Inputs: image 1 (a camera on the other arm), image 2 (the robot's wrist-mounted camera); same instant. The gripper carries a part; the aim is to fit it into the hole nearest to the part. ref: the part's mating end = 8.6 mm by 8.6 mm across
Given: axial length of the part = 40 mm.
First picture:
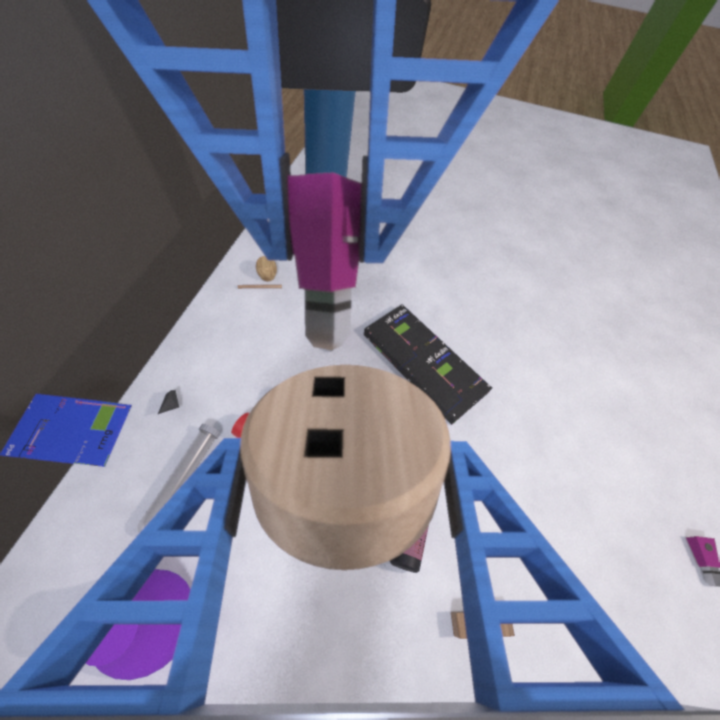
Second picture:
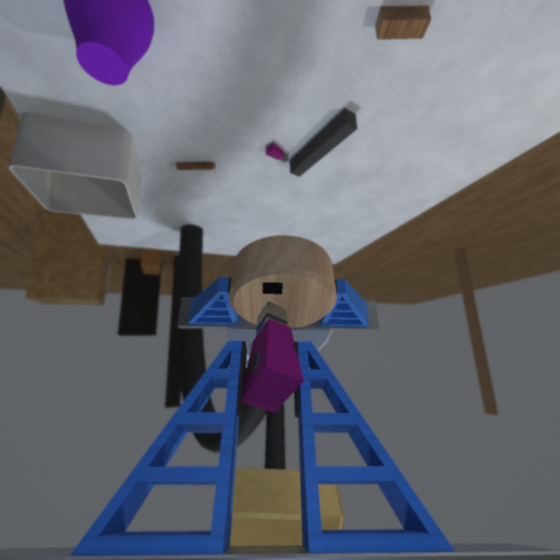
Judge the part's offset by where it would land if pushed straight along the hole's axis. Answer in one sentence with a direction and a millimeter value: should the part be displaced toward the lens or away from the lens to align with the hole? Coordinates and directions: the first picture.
It should be displaced 2 mm toward the lens.
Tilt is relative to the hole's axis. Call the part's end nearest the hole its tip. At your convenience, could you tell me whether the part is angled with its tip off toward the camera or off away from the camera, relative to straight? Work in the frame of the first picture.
Toward
